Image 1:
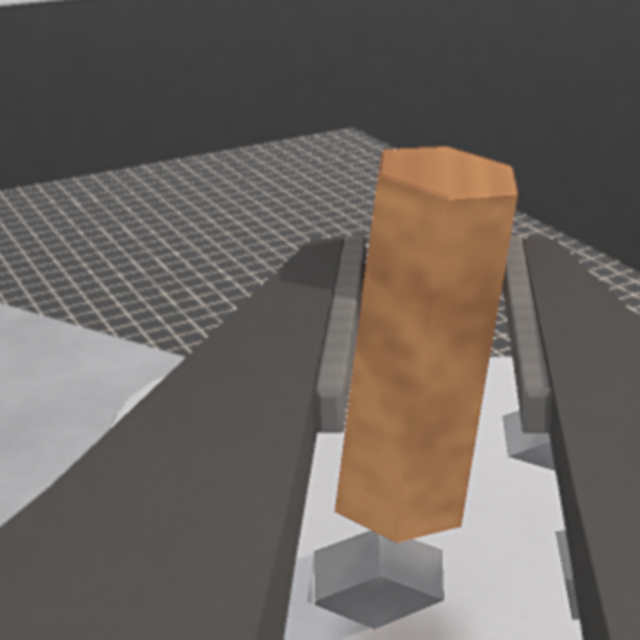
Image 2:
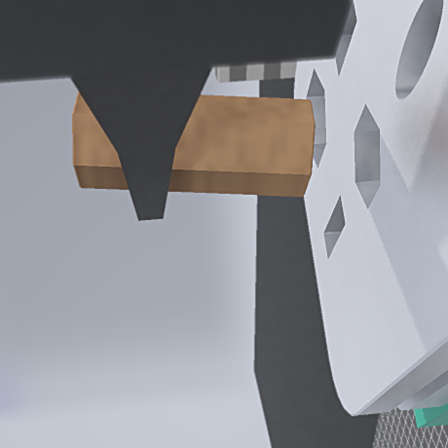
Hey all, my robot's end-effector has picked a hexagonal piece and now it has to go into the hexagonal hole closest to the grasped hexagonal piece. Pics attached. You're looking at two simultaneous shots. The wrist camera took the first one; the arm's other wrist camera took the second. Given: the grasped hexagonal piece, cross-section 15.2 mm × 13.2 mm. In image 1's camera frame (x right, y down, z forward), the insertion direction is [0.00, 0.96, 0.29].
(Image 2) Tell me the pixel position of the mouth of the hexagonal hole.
[366, 157]
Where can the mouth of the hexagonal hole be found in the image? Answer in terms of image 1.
[376, 574]
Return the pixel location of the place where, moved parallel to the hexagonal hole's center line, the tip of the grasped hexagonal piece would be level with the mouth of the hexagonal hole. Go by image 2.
[364, 144]
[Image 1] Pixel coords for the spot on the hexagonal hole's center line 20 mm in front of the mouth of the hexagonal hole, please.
[374, 411]
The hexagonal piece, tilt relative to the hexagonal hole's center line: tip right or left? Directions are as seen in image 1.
left
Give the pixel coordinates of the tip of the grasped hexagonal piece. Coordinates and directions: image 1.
[398, 499]
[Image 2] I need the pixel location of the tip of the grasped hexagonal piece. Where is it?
[308, 149]
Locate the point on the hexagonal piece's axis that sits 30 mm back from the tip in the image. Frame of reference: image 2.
[123, 141]
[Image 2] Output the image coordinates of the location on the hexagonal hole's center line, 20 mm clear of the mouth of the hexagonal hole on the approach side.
[244, 167]
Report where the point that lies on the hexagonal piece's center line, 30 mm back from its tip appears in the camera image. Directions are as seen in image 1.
[437, 238]
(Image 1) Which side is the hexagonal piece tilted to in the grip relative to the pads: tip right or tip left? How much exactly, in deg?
left, 7.8°
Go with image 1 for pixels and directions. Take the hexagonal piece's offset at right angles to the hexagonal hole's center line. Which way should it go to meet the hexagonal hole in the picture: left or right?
Left
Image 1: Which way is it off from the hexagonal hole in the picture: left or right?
Right
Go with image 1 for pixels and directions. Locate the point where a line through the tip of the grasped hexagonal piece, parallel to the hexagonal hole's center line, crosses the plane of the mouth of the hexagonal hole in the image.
[399, 573]
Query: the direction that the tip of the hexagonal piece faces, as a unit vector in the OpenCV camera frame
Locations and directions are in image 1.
[-0.14, 0.95, 0.29]
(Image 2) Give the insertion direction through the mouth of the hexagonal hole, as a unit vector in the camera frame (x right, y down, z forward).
[0.99, -0.10, 0.07]
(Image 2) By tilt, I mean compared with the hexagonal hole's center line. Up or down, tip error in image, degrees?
Down 6.7°
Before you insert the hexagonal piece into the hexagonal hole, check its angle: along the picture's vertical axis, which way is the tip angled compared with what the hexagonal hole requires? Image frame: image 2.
Down
